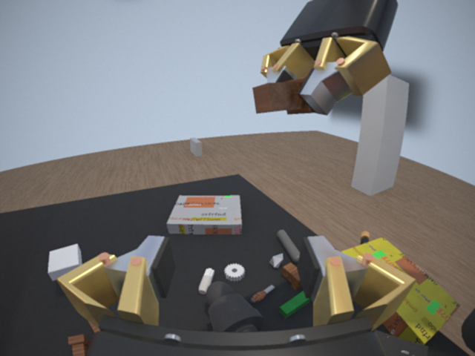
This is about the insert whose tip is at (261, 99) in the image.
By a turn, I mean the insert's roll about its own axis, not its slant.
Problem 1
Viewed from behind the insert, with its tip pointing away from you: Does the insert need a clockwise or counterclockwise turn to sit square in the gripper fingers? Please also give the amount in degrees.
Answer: 9° counterclockwise

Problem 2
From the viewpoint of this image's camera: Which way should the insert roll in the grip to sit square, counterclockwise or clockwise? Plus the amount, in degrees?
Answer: 9° clockwise

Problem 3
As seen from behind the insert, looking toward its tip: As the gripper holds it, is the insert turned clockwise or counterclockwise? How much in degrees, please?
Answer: 9° clockwise

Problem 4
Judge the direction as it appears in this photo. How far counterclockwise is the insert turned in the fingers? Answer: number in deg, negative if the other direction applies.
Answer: 9
